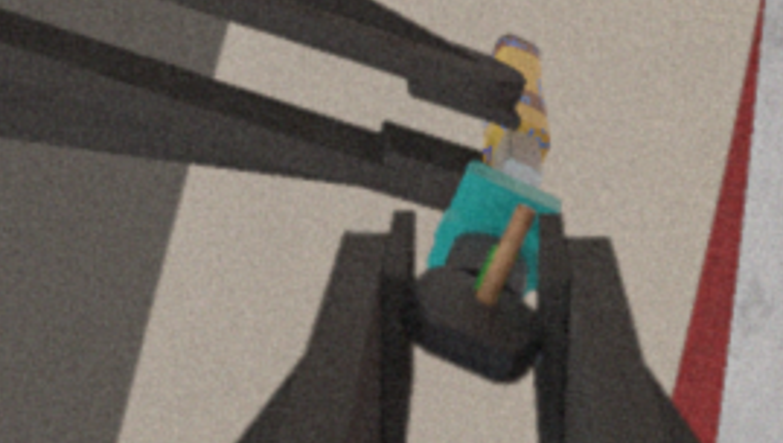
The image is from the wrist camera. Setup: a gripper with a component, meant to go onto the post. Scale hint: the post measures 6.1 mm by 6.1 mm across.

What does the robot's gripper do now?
Swing the component's tail end 2° right and 7° toward the bottom of the picture, pivoting on its leading end. Shift the component 2.8 mm right and 1.5 mm toward the bottom of the picture. Then push it straight on.
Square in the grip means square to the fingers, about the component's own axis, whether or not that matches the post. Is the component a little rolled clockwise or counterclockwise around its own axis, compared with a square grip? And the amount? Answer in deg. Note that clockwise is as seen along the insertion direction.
23° clockwise
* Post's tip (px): x=517, y=183
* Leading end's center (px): x=497, y=224
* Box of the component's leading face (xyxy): [431, 158, 564, 290]
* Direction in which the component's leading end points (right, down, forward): [0.08, -0.08, 0.99]
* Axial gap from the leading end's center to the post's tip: 25.7 mm
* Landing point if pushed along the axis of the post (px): x=498, y=173
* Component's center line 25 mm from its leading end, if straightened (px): x=496, y=289
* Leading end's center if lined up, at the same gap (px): x=519, y=236
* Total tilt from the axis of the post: 7°
